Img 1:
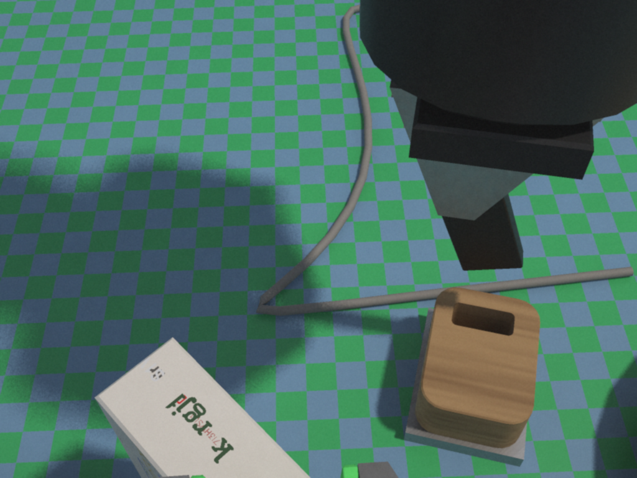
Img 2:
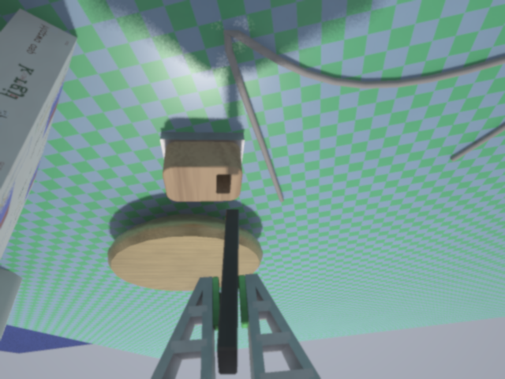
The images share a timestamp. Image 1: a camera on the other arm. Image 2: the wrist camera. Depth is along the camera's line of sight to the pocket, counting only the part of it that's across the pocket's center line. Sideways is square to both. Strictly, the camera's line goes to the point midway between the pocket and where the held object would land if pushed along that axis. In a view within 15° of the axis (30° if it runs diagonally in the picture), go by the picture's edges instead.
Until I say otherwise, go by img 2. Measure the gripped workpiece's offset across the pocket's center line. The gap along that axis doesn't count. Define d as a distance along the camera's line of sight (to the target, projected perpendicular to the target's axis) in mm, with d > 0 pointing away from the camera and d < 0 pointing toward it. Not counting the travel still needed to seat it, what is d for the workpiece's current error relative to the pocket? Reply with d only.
-1
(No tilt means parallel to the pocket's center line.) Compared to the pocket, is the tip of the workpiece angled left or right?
Right.
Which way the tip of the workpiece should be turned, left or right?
It should be turned to the left.
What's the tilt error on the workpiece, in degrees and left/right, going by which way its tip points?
4° right
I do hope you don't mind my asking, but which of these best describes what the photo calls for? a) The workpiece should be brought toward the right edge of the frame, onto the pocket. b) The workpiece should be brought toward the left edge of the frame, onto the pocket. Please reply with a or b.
b
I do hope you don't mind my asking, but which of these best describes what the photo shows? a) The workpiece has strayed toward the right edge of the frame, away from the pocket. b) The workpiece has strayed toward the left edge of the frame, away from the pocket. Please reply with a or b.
a
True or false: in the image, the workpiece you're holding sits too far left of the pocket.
False
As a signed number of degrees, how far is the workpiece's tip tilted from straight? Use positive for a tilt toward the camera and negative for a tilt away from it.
-20°
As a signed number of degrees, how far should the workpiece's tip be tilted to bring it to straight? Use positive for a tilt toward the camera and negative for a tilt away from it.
+20°
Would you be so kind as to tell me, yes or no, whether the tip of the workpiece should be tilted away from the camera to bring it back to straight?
No
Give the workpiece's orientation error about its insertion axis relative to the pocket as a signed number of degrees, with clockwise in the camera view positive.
-3°
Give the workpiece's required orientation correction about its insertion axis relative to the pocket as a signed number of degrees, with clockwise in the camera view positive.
3°
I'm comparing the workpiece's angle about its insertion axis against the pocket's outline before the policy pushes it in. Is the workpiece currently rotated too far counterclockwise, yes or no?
Yes.
